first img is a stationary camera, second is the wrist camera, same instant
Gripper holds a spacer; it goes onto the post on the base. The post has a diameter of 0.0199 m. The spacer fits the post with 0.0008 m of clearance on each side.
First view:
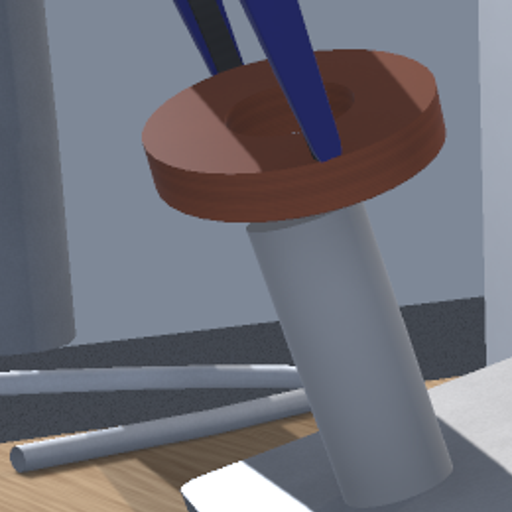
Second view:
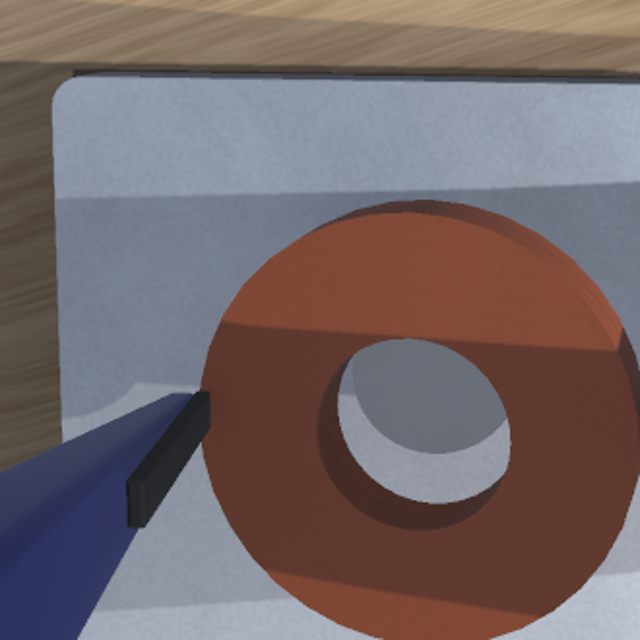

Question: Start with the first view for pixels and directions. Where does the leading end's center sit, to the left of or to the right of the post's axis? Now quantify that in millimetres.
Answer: Right, 3 mm
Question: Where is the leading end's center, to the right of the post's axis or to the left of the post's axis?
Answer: Right
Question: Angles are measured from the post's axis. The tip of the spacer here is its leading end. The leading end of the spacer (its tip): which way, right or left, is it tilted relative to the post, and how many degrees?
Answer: Left, 4.9°
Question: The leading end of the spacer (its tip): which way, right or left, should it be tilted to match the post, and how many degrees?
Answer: Right, 4.9°
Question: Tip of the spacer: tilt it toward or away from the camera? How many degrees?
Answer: Toward, 12.7°
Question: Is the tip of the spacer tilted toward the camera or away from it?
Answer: away
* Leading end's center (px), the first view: (301, 157)
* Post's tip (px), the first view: (303, 211)
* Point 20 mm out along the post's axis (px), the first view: (262, 93)
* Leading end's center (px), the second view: (429, 412)
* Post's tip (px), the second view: (437, 372)
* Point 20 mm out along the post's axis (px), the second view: (438, 417)
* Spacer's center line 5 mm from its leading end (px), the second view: (419, 426)
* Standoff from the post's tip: 9 mm
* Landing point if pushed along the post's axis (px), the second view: (429, 393)
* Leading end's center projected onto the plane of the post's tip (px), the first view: (318, 206)
